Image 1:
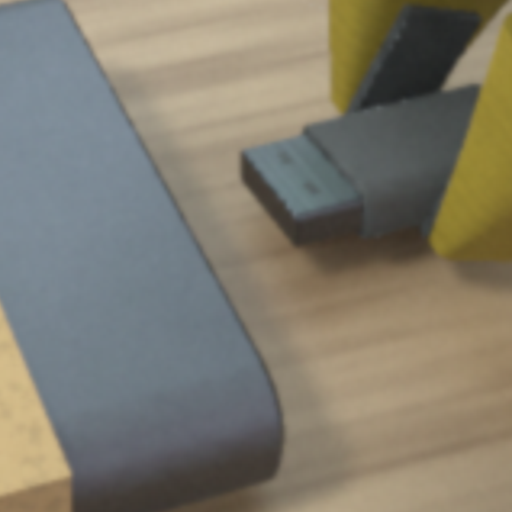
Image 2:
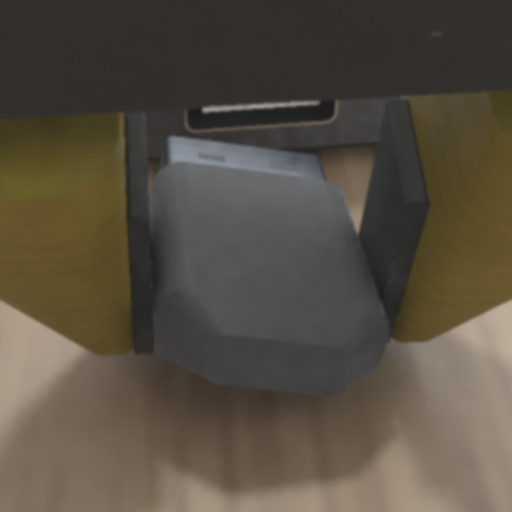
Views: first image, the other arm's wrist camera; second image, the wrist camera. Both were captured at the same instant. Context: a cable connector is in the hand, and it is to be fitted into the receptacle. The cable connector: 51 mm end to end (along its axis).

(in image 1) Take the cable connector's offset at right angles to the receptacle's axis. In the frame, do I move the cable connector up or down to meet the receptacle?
up

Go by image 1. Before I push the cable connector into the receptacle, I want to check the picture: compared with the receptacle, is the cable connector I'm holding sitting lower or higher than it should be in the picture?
lower

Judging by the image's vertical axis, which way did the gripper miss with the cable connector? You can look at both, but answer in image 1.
Down

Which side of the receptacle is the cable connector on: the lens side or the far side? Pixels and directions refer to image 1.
the lens side

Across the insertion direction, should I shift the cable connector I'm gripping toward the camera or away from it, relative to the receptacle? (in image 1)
I should shift it away from the camera.
